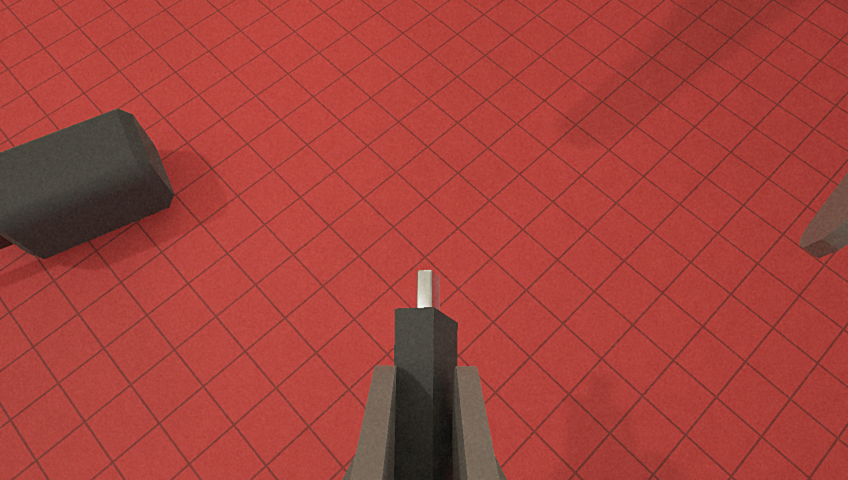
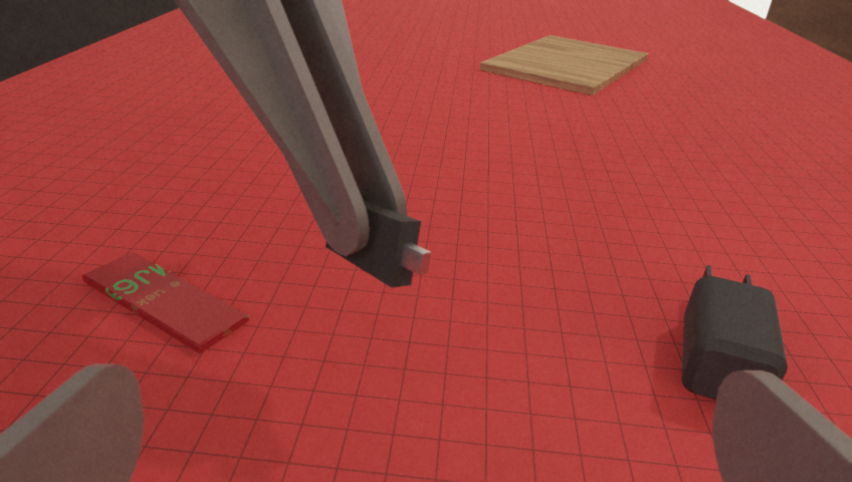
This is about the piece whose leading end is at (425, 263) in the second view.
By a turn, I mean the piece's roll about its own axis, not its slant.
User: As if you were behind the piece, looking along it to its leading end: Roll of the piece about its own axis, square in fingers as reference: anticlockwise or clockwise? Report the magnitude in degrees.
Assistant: 15.7° anticlockwise
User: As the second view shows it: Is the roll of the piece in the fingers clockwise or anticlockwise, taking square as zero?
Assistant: clockwise
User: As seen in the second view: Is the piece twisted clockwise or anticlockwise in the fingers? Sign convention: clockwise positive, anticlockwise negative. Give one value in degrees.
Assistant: 15.7
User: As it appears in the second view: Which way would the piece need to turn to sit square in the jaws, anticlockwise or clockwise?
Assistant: anticlockwise
